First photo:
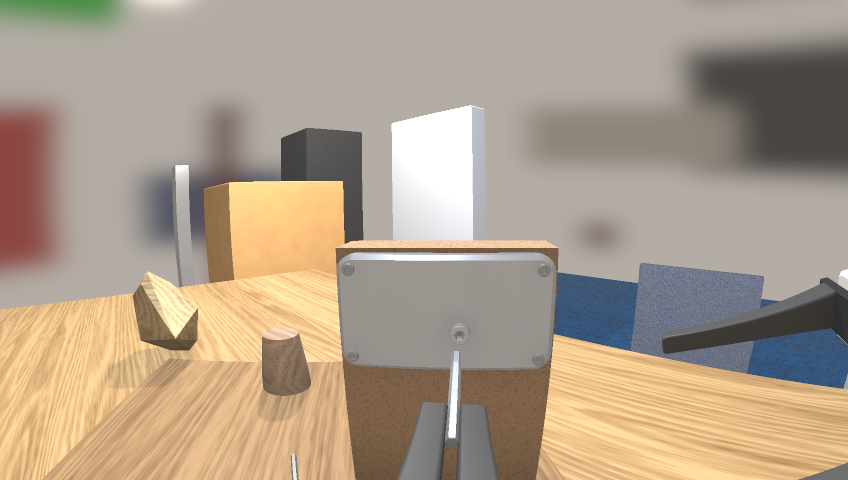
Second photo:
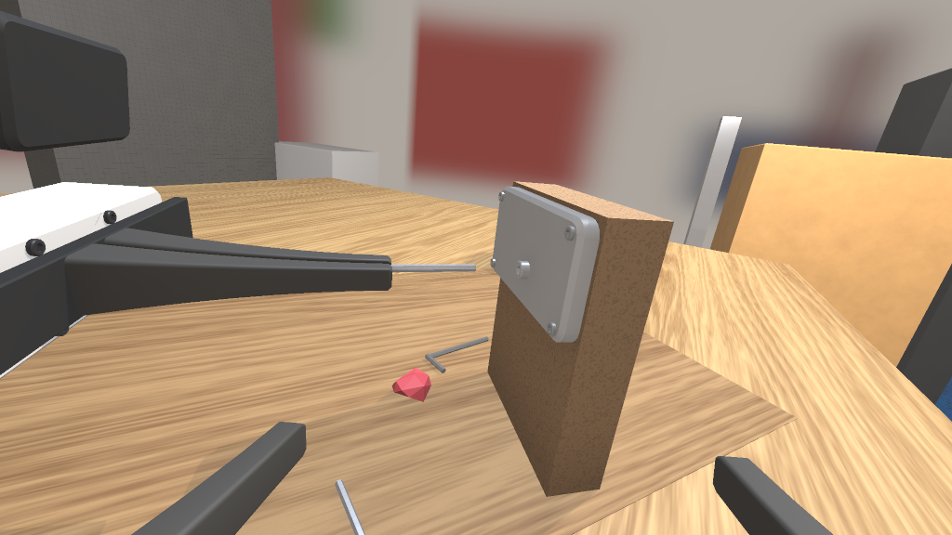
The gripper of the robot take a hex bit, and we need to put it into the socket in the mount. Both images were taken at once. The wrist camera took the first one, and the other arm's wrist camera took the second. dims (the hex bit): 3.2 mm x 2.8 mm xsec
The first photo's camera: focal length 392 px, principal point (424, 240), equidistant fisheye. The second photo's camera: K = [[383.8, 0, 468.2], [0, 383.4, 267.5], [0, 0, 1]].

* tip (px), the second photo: (475, 267)
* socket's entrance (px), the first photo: (459, 335)
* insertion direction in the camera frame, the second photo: [0.97, 0.02, 0.25]

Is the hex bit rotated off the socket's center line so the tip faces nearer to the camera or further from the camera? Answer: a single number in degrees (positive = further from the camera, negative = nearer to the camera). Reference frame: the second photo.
0
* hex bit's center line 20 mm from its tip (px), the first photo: (455, 383)
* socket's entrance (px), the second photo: (518, 269)
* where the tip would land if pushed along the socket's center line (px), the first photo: (457, 335)
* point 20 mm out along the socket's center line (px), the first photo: (458, 356)
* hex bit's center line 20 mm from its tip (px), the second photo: (427, 268)

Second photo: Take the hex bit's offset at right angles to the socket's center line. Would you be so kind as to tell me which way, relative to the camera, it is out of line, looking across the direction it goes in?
Away from the camera
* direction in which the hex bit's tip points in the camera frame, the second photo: [0.97, -0.01, 0.24]
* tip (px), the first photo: (456, 354)
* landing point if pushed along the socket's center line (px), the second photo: (517, 268)

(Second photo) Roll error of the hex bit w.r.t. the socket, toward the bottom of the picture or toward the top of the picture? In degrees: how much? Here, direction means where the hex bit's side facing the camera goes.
Hard to tell from this view: somewhere between 22 deg up and 8 deg down. I'd look again from closer, or from another side.
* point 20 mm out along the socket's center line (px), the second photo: (473, 269)
